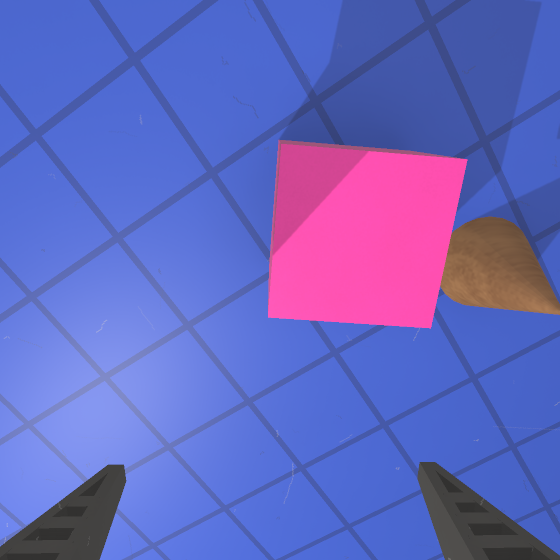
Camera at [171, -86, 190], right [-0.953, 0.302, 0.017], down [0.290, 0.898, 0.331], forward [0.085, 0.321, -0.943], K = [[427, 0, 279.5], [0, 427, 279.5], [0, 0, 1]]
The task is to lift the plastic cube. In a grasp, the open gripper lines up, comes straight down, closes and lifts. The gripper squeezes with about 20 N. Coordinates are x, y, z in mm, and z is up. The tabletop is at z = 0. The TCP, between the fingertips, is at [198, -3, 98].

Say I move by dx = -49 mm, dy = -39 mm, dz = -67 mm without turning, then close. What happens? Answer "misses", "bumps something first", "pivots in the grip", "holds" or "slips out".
holds

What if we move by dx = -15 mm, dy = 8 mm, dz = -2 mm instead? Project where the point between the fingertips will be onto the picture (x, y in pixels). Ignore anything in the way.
[334, 474]
